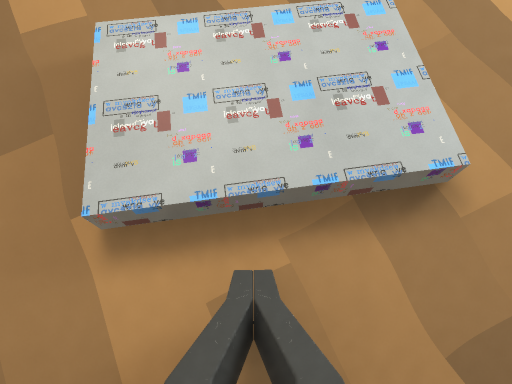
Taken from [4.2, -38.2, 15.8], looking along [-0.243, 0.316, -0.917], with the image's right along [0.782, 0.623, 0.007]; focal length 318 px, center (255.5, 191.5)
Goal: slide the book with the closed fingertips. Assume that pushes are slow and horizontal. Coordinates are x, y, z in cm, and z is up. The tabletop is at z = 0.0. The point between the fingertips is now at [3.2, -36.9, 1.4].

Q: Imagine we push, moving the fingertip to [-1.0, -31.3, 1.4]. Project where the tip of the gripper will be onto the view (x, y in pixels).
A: [257, 150]

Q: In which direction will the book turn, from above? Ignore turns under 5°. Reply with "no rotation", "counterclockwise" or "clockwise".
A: no rotation

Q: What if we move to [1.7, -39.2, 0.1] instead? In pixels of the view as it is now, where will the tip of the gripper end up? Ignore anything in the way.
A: [196, 313]

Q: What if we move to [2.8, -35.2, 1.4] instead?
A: [270, 253]

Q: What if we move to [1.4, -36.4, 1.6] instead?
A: [229, 253]

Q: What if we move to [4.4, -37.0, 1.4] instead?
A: [273, 311]
